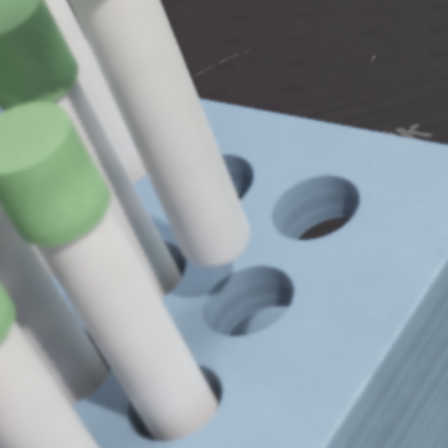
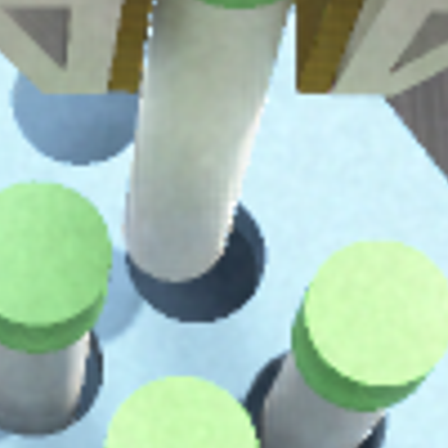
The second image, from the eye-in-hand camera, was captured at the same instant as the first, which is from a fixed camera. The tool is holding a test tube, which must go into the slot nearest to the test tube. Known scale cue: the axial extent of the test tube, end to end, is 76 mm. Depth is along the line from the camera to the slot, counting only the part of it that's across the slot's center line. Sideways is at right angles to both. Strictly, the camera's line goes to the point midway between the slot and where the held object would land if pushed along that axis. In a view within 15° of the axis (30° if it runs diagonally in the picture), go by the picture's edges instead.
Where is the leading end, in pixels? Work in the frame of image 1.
[217, 244]

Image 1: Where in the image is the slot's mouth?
[248, 300]

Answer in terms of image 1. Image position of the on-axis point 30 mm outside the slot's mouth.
[159, 119]

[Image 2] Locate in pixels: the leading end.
[173, 233]

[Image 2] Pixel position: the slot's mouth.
[195, 254]

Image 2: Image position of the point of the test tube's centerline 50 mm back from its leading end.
[217, 21]

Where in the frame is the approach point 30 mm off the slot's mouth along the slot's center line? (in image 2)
[221, 163]

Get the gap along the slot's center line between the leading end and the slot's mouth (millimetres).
8.3 mm

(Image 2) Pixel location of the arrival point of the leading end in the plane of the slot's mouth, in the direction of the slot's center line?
[168, 256]

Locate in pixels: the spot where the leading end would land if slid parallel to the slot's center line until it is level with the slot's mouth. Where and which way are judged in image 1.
[240, 290]

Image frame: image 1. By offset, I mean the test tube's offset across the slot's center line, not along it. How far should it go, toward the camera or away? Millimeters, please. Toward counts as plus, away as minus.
+2.4 mm

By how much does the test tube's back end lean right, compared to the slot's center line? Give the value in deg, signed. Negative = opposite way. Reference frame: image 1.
3

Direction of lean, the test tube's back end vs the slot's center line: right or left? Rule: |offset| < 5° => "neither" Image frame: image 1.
neither
